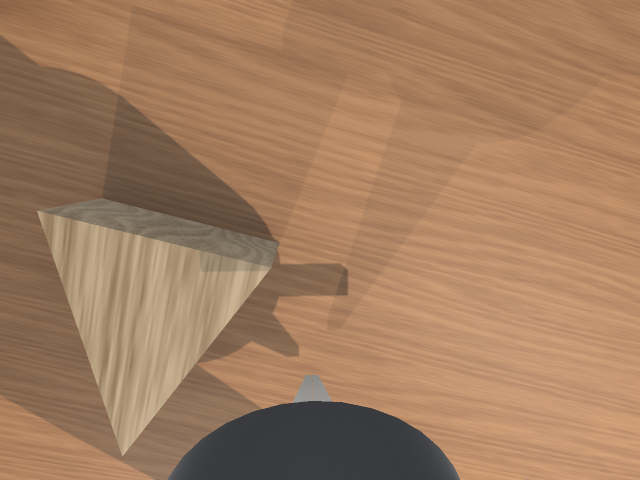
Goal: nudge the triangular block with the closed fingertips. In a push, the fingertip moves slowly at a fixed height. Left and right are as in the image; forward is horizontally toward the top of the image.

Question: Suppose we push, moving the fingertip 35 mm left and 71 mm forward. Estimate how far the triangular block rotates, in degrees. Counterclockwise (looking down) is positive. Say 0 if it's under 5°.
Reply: 36

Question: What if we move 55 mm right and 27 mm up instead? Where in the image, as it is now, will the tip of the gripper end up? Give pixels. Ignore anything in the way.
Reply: (455, 421)
